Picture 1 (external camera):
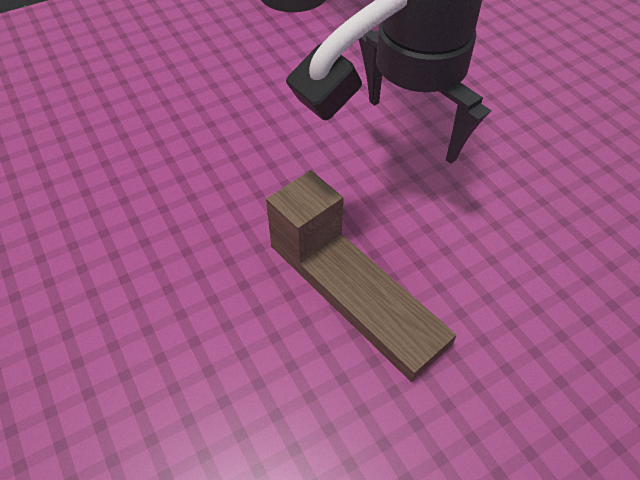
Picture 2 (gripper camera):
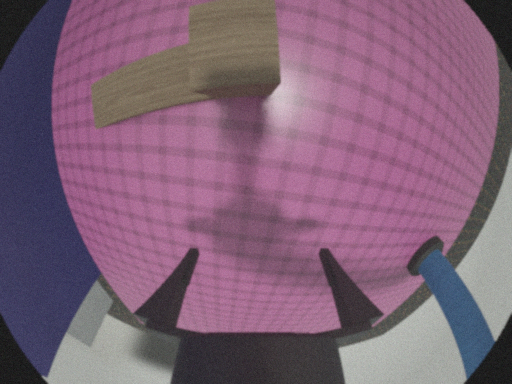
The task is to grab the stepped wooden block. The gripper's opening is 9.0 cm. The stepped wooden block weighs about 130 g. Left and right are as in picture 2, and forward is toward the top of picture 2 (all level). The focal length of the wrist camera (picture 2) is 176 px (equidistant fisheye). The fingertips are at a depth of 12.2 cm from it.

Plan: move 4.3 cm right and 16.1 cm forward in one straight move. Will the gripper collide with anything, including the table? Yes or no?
Yes

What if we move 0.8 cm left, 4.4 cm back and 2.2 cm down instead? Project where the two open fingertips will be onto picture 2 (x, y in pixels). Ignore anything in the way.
(206, 264) and (296, 266)

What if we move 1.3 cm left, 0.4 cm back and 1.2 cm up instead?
(180, 264) and (305, 268)
